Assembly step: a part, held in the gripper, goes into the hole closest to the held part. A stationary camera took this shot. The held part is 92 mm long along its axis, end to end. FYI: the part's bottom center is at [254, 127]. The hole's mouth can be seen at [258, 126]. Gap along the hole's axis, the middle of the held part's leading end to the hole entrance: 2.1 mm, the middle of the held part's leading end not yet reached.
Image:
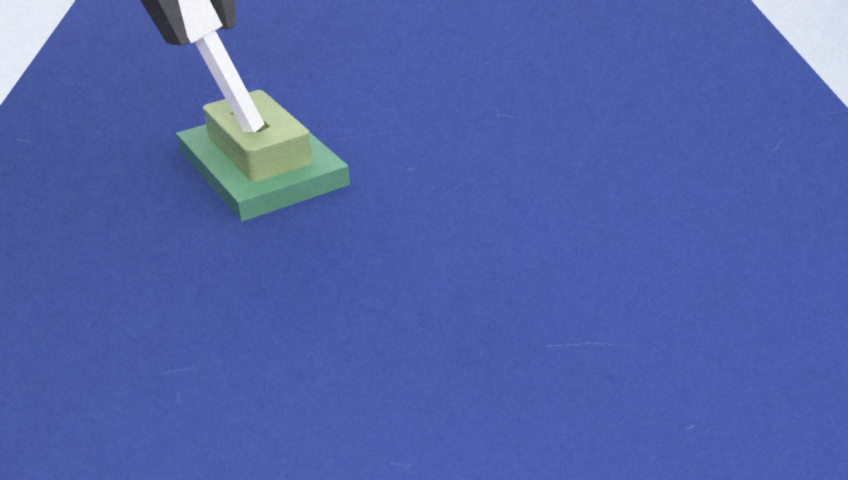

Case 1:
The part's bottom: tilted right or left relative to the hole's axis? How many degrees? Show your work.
Bottom at [254, 127]
50 mm back along its center line: [213, 51]
If it were straight, that would be at [241, 40]
The difference has a component of 28.5 px left
At about 1.97 px/mm, that's 28.5 / 1.97 = 14.5 mm
Its rear end leans asin(14.5 / 50) = 17° that way, so its bottom points right
Answer: 17 degrees right
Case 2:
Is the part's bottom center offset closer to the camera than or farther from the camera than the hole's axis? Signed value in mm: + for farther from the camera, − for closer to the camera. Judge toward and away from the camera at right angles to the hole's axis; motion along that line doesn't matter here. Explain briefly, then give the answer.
Bottom at [254, 127], hole at [258, 126]
Gap along the axis ≈ 2.1 mm
Pushed straight in, it lands at [254, 130]
Its miss has a component of 3.5 px closer to the camera
Scale that way ≈ 0.83 px/mm
Offset = 3.5 / 0.83 = 4.2 mm
Answer: -4.2
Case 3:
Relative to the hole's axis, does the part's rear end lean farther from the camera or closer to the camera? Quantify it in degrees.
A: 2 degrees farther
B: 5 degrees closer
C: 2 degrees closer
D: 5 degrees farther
B
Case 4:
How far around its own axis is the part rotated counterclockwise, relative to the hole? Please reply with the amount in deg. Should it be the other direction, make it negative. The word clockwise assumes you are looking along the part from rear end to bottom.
-3
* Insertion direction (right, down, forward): [0.04, 0.82, 0.57]
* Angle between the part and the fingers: 19 degrees
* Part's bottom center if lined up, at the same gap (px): [257, 123]
